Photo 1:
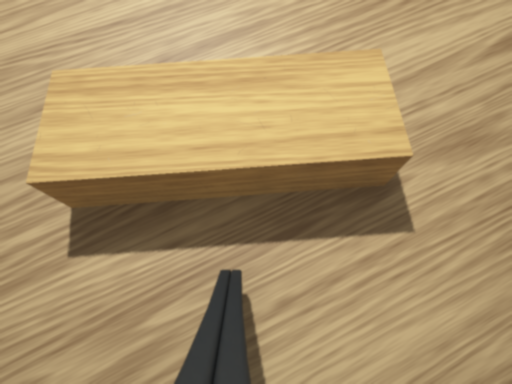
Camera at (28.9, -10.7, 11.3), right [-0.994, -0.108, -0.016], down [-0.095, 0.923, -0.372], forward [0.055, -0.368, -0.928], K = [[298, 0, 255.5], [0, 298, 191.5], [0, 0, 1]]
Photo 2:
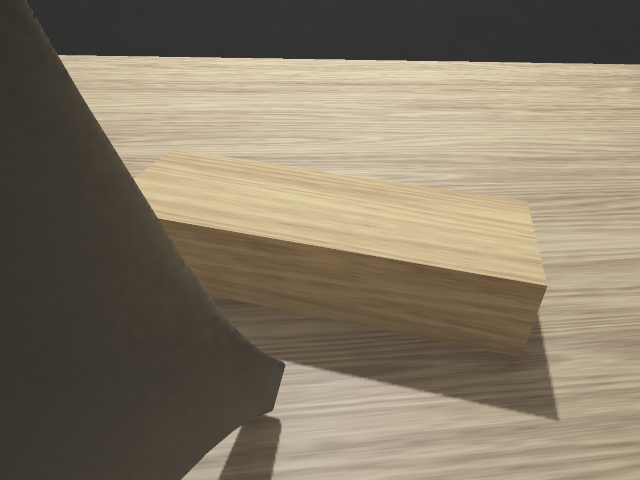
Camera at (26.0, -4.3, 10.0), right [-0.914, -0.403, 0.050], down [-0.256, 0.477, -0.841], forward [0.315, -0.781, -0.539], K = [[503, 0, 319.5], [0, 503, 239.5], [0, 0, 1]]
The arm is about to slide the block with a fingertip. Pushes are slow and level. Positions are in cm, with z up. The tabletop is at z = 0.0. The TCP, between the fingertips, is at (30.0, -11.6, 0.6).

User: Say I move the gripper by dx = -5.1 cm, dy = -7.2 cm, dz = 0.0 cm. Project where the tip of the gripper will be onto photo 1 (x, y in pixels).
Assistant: (375, 118)

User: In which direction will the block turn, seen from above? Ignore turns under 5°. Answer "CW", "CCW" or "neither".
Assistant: CCW
